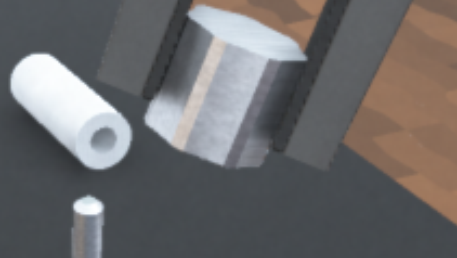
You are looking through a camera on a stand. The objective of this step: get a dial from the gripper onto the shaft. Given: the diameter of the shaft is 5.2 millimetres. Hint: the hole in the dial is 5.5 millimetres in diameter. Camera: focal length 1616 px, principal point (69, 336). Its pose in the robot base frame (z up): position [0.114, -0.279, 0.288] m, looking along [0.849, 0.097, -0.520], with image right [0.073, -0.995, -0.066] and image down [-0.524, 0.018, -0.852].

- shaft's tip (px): (88, 200)
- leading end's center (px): (202, 140)
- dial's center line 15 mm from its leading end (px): (234, 64)
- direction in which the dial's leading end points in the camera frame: [-0.33, 0.84, 0.44]
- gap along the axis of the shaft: 4.6 mm
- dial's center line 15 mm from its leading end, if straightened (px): (209, 65)
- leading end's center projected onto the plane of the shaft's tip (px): (201, 162)

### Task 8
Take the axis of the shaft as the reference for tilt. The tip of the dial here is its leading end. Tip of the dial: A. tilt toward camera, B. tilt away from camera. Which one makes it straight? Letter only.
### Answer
B

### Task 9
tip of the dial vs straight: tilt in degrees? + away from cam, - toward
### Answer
-11°

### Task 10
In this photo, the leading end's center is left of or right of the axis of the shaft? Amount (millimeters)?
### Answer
19.6 mm right

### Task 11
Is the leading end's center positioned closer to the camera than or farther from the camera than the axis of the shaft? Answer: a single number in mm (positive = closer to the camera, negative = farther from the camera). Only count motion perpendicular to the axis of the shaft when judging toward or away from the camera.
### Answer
-15.2

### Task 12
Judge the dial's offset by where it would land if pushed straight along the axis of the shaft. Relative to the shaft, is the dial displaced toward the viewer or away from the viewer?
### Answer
Away from the viewer

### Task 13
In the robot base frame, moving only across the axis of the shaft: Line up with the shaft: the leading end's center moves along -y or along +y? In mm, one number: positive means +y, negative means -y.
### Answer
19.6

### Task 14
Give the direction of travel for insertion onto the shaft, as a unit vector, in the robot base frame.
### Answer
[0.10, 0.10, -0.99]

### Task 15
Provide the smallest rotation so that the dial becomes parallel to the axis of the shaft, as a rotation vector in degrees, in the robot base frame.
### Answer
[-17, -11, -3]

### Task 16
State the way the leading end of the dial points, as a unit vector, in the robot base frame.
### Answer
[-0.09, 0.39, -0.92]

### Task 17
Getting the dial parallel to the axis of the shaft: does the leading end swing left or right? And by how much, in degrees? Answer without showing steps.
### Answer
17° right

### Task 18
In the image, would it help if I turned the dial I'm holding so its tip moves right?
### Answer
Yes

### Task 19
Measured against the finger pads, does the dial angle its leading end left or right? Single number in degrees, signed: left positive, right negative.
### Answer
0
